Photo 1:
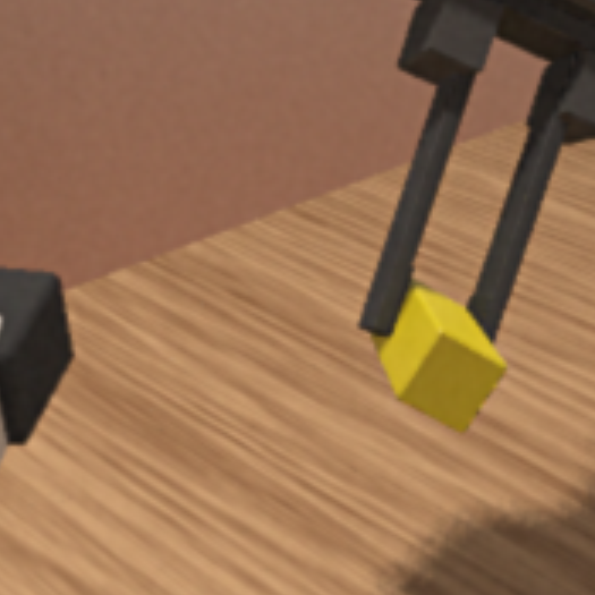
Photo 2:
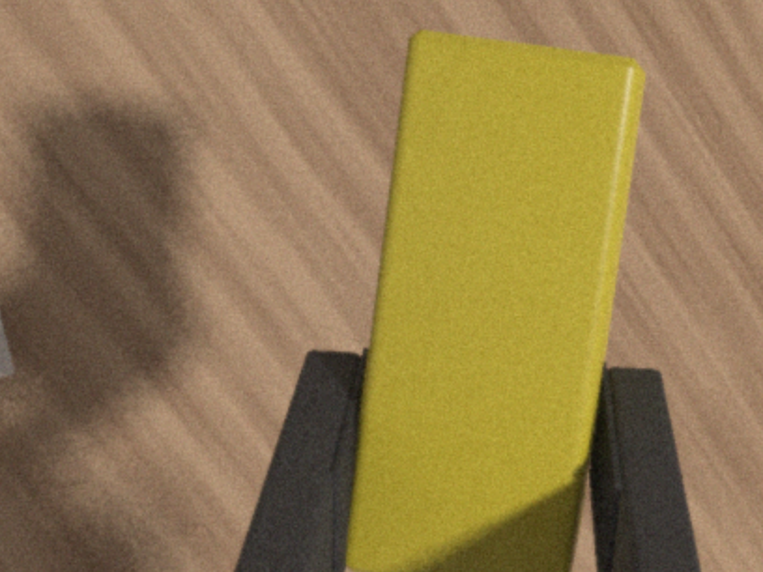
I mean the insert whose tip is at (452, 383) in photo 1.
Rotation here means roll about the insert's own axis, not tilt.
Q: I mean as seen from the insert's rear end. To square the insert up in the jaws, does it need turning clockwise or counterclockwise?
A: clockwise

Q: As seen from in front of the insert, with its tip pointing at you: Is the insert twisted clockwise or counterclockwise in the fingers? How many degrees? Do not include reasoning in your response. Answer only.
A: 8° clockwise

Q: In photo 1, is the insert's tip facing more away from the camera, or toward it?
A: toward
